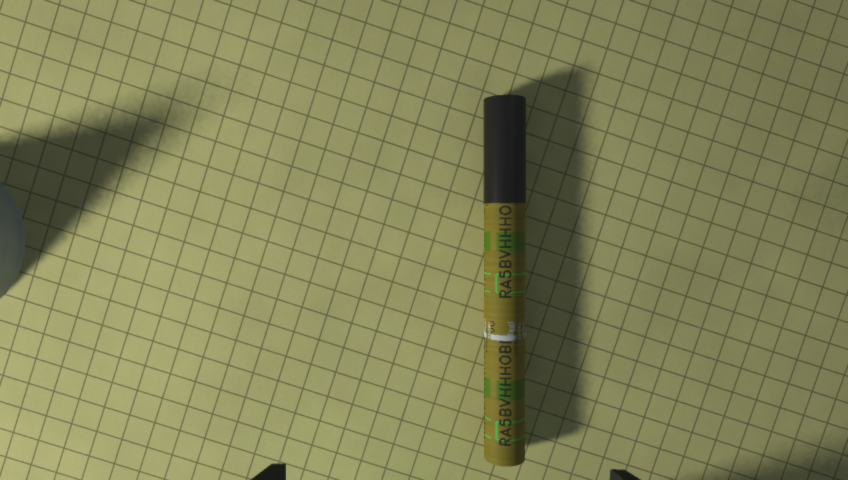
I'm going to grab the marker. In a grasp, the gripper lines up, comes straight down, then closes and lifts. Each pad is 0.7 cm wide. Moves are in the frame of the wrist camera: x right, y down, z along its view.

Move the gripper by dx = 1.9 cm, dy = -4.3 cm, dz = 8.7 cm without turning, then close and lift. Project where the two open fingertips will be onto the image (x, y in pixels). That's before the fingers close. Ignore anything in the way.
[389, 273] and [584, 277]

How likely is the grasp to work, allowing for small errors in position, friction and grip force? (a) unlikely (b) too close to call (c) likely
c

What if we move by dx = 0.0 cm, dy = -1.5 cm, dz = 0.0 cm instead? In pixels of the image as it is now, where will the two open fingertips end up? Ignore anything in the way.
[285, 413] and [609, 419]

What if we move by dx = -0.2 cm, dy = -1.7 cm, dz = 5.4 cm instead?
[319, 356] and [549, 361]
